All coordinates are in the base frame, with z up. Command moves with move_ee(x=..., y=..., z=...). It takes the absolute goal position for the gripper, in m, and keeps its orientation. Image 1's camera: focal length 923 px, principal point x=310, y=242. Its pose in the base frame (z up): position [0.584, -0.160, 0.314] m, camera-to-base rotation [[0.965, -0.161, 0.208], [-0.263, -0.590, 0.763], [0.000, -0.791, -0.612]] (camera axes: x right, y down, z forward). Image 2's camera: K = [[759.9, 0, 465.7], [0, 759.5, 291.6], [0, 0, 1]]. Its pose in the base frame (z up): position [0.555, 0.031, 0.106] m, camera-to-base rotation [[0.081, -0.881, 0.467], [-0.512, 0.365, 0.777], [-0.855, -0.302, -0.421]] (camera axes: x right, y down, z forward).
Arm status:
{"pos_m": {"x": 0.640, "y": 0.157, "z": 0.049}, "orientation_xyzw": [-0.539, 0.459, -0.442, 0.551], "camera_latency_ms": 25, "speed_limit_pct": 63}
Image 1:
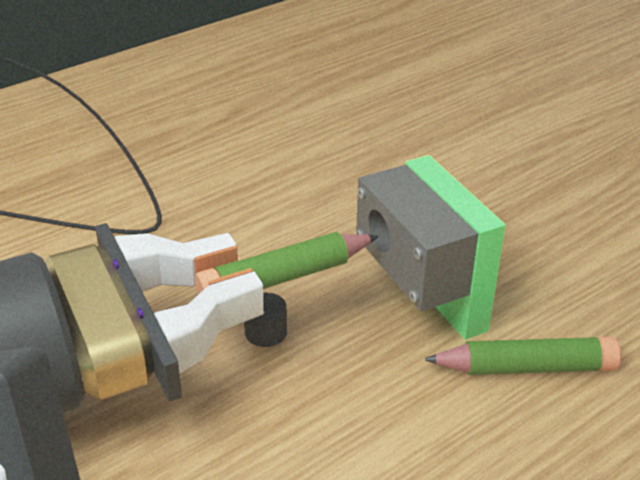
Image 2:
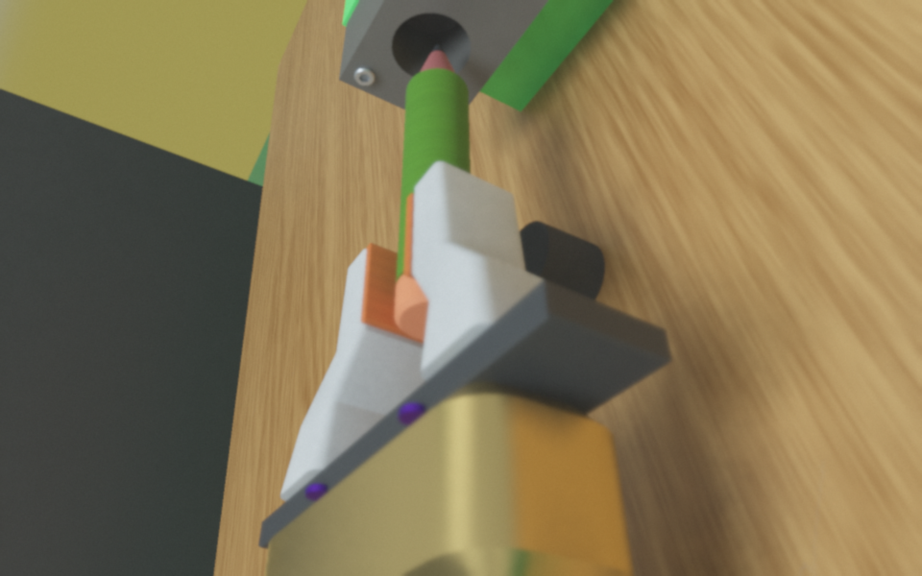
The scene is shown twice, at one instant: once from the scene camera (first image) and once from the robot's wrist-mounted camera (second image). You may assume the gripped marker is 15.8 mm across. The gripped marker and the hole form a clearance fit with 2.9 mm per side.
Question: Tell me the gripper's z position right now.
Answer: 0.049 m

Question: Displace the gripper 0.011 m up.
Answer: move_ee(x=0.640, y=0.157, z=0.060)

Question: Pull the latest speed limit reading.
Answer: 63%
